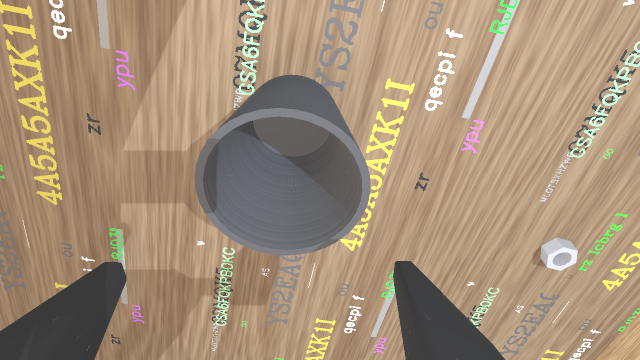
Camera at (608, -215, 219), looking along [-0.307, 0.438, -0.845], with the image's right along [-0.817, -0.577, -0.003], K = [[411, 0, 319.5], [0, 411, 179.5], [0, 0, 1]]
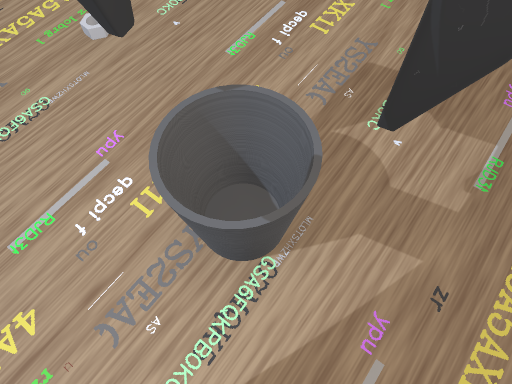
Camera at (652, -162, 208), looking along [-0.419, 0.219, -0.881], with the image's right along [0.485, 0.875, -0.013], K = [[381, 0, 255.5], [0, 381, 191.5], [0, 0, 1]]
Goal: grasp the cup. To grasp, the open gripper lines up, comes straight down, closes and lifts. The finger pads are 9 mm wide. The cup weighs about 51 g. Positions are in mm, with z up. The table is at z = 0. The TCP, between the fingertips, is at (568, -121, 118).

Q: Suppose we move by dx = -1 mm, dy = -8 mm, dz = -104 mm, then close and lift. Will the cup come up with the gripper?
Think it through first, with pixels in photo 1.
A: Open fingertips: (208, 124) and (376, 123)
Their height above the table: 14 mm
Way in: clear.
The fingers overlap it by 60 mm from their tips.
Width at the pads: 72 mm
Once gripped, the pads press on it head-on.
Weight: about 51 g
Center of mass: (289, 146), 4 mm horizontally from the middle of where it's gripped
The pads can hold that.
Answer: Yes

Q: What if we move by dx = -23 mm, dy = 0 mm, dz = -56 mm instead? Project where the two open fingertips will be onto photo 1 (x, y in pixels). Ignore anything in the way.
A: (219, 205) and (413, 204)

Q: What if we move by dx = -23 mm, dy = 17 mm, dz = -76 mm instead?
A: (211, 204) and (384, 203)

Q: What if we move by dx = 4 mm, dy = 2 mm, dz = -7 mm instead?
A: (118, 255) and (377, 254)

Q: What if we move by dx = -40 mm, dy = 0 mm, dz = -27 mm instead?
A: (240, 263) and (456, 262)
